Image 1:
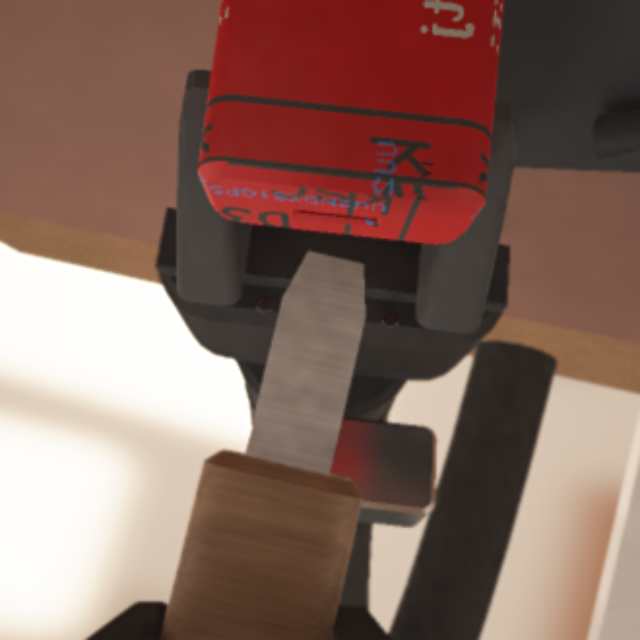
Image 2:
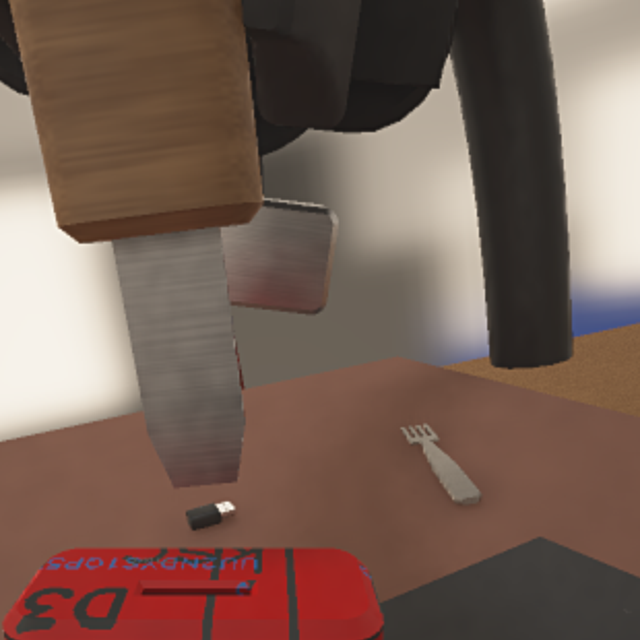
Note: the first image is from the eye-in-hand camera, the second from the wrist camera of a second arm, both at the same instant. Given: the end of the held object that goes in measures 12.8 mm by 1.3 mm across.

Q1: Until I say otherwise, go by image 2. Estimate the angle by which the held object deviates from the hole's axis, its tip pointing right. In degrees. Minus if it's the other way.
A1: 7

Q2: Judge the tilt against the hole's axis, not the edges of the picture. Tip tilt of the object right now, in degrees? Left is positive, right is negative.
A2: -7°

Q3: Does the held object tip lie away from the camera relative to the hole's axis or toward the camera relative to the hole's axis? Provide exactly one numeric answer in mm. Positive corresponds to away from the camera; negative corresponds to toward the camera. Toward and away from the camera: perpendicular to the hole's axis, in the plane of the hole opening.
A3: 9.6

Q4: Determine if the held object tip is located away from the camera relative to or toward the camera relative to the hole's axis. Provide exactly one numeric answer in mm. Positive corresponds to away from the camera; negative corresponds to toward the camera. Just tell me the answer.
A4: 9.6

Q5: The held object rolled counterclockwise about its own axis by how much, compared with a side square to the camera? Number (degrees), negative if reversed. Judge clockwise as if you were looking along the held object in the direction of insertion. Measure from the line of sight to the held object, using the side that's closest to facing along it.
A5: -10
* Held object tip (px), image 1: [335, 258]
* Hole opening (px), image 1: [336, 218]
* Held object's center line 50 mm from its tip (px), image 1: [258, 584]
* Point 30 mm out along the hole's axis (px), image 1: [316, 391]
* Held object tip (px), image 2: [205, 484]
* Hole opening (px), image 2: [196, 587]
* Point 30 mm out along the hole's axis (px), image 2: [186, 348]
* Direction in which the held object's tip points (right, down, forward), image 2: [0.11, 0.94, 0.33]
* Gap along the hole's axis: 10.1 mm
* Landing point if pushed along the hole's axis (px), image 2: [208, 551]
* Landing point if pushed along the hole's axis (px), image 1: [343, 194]
